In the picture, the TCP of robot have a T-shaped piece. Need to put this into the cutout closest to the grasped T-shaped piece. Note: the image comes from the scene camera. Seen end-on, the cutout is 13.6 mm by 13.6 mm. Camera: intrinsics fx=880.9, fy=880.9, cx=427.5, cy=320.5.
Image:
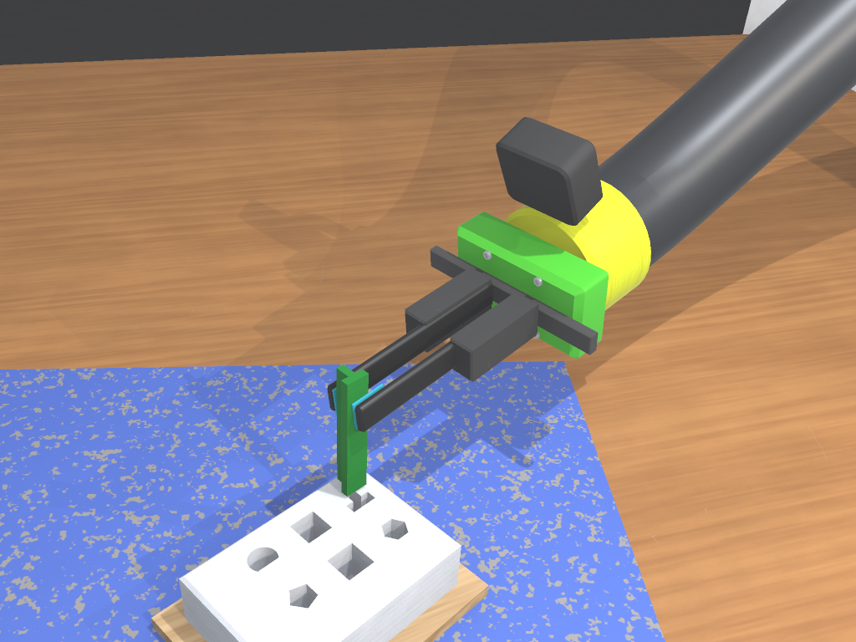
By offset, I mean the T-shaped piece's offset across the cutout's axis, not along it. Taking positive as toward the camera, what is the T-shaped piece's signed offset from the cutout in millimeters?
-7.5 mm

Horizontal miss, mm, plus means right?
-3.3 mm

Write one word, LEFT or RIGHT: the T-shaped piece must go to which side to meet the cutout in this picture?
RIGHT

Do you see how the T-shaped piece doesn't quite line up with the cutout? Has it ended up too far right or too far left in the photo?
It's ended up too far left.
